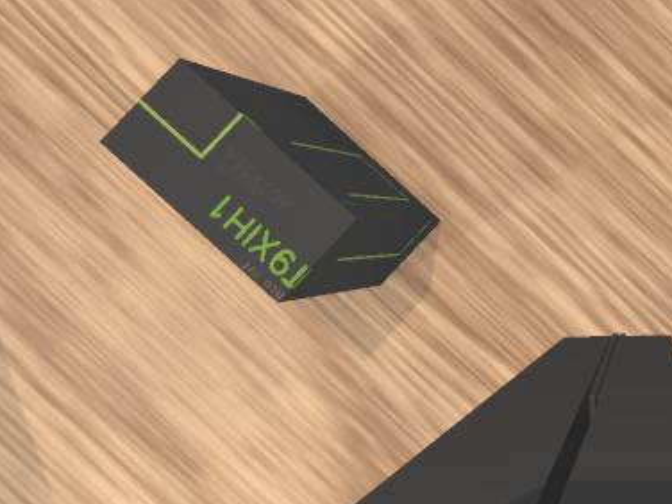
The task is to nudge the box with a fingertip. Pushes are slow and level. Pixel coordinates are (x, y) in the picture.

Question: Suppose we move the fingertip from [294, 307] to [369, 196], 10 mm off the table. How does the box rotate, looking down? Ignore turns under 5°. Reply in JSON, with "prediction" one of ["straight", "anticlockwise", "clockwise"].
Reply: {"prediction": "anticlockwise"}
